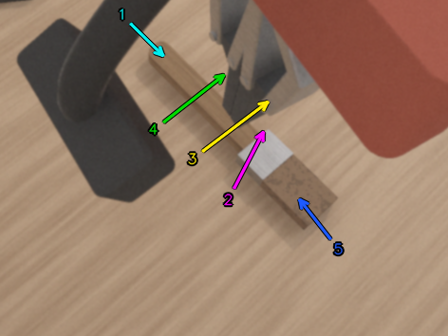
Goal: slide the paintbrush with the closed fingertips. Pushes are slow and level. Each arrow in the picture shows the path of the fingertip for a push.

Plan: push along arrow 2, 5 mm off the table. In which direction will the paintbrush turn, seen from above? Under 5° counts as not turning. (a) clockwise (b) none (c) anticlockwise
c

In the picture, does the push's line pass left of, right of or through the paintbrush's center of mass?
Right of it

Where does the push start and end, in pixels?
From (234, 187) to (263, 132)
